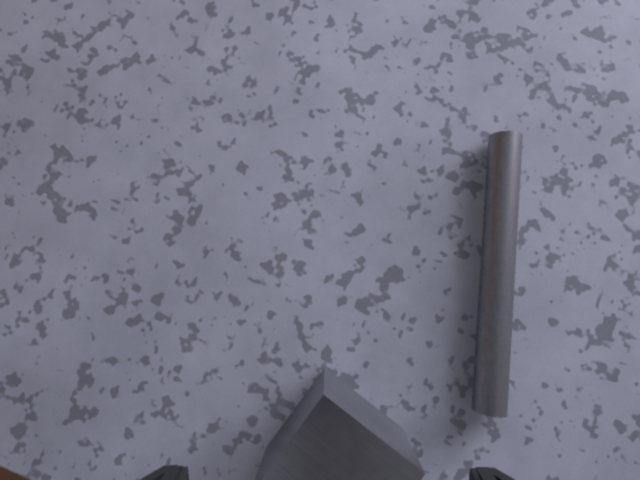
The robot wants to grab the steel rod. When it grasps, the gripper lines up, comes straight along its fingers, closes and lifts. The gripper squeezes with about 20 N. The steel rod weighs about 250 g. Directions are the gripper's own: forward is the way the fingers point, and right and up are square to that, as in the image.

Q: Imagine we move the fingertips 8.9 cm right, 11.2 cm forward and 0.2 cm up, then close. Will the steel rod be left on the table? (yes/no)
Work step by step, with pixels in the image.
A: Open fingertips: (429, 297) and (569, 297)
Their height above the table: 0.9 cm
Way in: clear.
The fingers overlap it by 1.0 cm from their tips.
Width at the pads: 1.6 cm
Once gripped, the pads press on it about 10° from head-on.
Weight: about 250 g
Center of mass: (497, 269)
The pads can hold that.
Answer: no
